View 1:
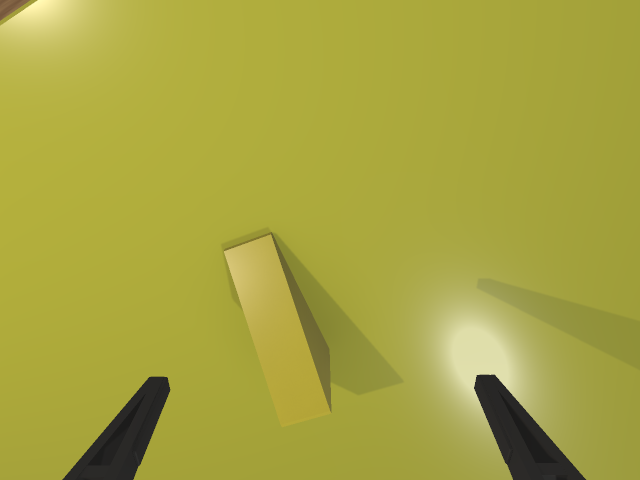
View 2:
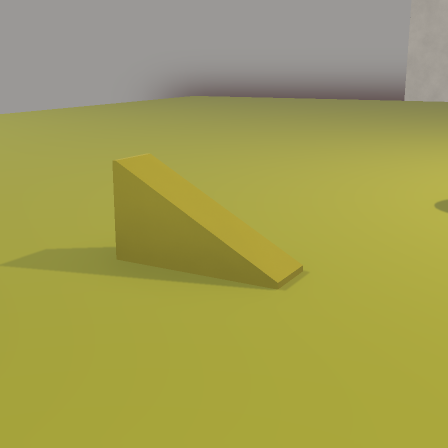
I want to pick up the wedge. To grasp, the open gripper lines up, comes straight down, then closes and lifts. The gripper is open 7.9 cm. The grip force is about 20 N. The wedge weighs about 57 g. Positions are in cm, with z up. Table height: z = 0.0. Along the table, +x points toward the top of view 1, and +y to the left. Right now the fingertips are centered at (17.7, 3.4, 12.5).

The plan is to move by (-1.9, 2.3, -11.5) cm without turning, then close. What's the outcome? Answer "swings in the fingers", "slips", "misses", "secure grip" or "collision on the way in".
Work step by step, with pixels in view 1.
Open fingertips: (198, 244) and (352, 243)
Their height above the table: 1.0 cm
Way in: clear.
Between the pads: nothing. They close 0.4 cm short of it.
Answer: misses
